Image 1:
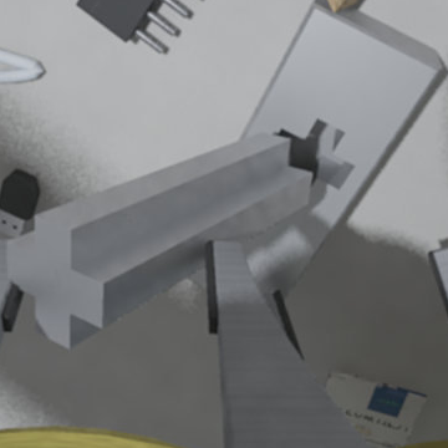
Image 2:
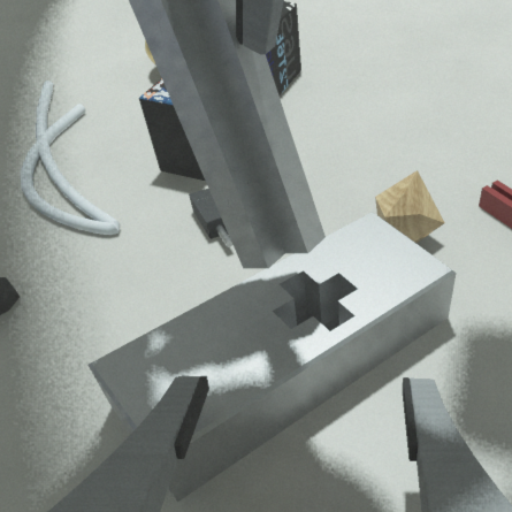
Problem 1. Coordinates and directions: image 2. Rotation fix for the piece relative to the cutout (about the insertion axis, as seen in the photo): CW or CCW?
CW
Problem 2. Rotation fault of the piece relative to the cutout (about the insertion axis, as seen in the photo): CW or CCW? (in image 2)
CCW
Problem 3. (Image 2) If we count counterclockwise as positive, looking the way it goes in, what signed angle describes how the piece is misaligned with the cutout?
23°
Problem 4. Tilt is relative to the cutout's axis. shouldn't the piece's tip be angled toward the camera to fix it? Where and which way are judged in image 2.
no
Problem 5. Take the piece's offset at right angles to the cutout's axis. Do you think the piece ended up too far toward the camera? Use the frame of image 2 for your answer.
No
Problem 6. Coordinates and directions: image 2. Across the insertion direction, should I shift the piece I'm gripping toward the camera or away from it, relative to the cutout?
I should shift it toward the camera.
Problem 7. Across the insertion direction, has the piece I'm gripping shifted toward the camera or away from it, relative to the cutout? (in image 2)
It has shifted away from the camera.
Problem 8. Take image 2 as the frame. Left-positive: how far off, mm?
9.1 mm
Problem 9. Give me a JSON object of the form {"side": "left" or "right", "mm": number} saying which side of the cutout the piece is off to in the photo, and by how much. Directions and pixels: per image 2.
{"side": "left", "mm": 9.1}
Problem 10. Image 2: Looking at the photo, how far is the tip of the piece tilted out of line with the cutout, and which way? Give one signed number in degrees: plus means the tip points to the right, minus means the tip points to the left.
13°
